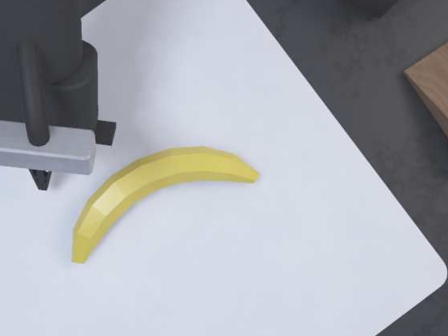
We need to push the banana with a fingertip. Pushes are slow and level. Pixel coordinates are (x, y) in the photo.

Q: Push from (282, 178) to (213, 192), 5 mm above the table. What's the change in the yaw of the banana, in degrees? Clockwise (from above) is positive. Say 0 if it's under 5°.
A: 0
